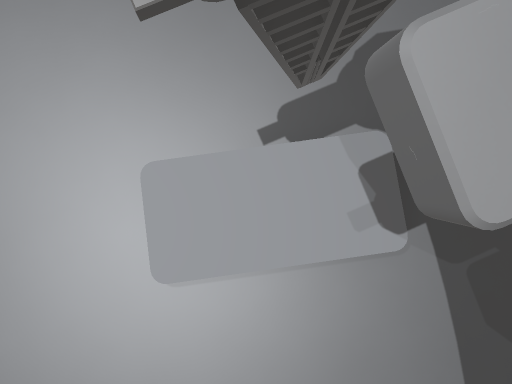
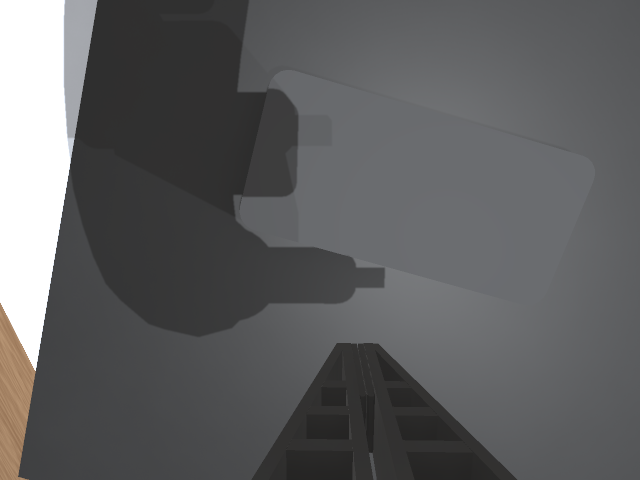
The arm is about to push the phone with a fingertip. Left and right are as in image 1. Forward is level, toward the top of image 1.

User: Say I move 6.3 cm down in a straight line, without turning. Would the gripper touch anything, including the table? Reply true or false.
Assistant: false
